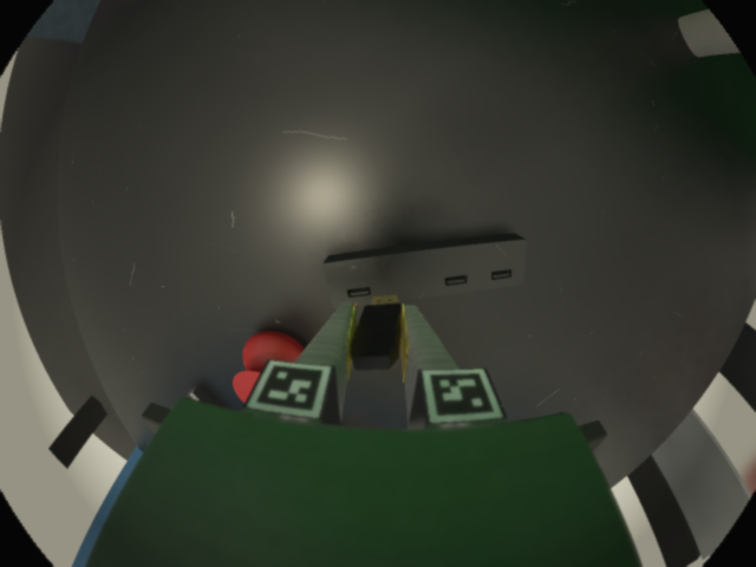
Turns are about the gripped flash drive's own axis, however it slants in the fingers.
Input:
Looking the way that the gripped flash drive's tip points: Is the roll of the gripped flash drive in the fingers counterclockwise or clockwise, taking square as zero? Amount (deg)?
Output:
9° counterclockwise
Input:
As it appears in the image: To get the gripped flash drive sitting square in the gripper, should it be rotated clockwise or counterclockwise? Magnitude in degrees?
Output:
9° clockwise
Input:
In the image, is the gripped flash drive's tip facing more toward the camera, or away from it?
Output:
away
